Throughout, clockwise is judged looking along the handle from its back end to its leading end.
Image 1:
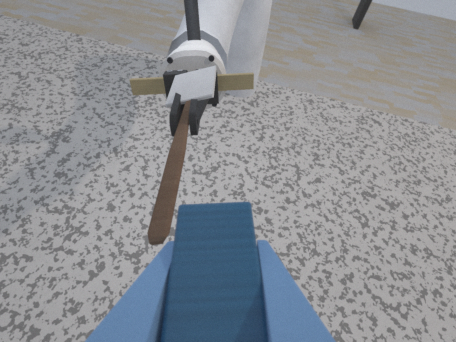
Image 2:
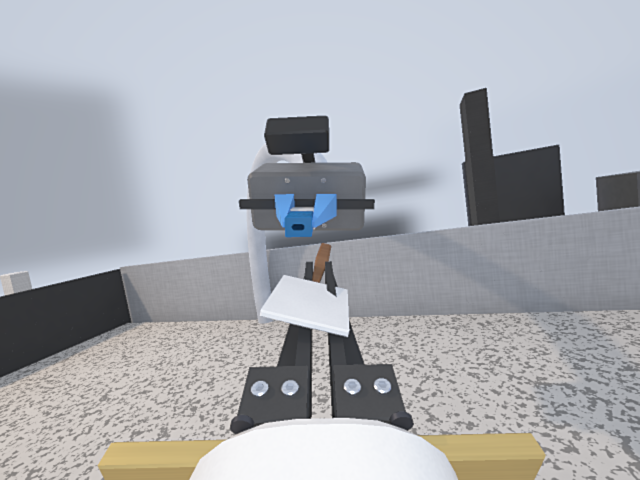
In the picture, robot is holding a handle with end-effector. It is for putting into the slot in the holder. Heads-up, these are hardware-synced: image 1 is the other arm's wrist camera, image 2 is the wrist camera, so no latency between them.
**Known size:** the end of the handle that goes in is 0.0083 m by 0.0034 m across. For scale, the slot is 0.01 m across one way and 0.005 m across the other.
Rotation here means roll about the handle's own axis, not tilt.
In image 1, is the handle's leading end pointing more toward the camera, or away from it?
Toward
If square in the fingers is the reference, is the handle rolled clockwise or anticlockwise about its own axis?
Clockwise
